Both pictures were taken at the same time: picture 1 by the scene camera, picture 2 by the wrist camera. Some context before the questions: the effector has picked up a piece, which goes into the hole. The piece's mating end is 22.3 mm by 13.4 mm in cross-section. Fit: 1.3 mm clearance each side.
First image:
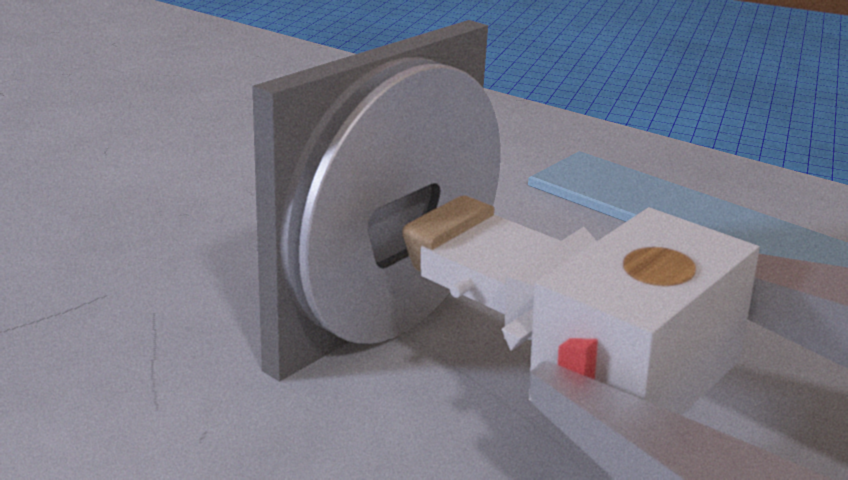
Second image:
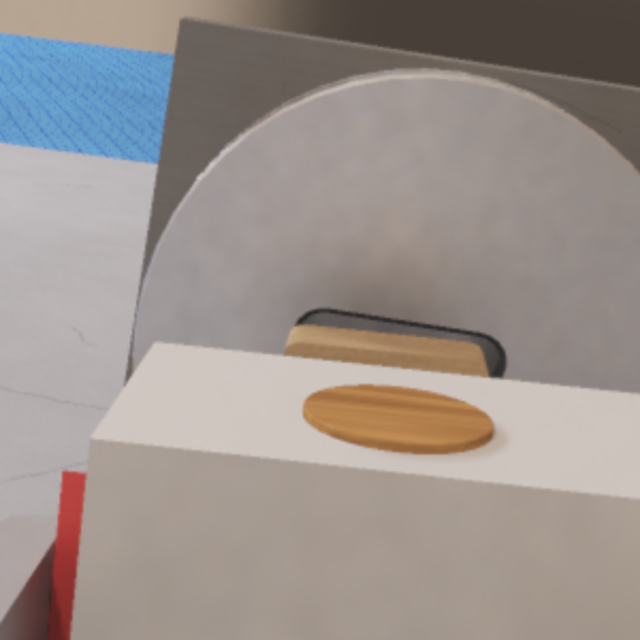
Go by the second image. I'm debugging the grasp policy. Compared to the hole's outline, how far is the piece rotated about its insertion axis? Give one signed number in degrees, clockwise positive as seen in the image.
-3°

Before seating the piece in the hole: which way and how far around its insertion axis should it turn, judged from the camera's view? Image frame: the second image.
clockwise 3°

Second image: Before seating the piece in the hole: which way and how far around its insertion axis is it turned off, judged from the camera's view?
counterclockwise 3°

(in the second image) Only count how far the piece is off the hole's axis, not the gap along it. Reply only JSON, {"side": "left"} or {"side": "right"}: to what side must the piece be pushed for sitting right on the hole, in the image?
{"side": "right"}

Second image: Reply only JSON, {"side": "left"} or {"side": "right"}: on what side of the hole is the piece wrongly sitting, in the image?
{"side": "left"}

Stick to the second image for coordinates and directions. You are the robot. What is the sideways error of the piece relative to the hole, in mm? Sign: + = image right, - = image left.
-1 mm

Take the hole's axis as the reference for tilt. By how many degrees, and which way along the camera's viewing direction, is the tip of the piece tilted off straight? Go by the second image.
2° away from the camera

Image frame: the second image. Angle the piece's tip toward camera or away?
toward

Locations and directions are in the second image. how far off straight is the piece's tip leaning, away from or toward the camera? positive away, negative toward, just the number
+2°

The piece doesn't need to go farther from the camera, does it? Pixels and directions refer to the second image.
Yes, it does.

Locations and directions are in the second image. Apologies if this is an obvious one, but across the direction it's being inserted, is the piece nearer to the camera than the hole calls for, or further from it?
nearer
